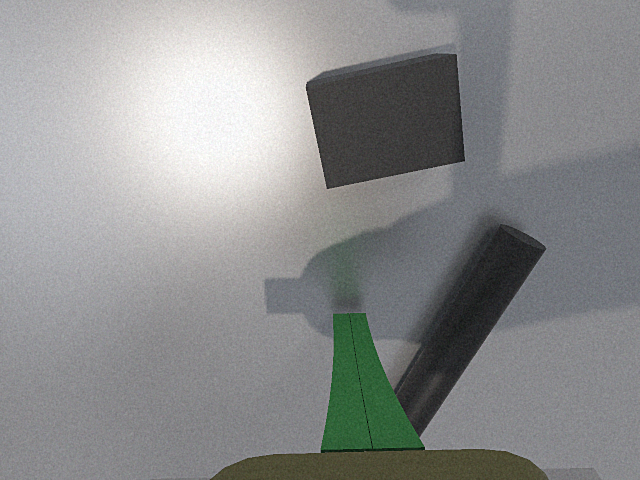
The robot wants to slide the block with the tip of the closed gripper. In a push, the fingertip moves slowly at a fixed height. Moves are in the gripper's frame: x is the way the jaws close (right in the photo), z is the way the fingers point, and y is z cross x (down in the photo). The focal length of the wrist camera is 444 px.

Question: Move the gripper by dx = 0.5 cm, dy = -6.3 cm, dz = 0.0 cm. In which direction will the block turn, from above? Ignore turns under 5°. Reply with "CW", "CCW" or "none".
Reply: CW
